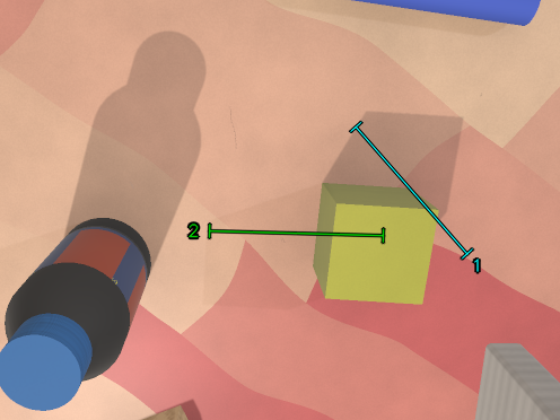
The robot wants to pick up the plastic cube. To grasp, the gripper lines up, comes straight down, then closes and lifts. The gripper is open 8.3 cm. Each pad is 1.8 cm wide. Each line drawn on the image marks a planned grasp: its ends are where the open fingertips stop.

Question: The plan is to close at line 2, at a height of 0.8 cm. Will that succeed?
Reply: No.
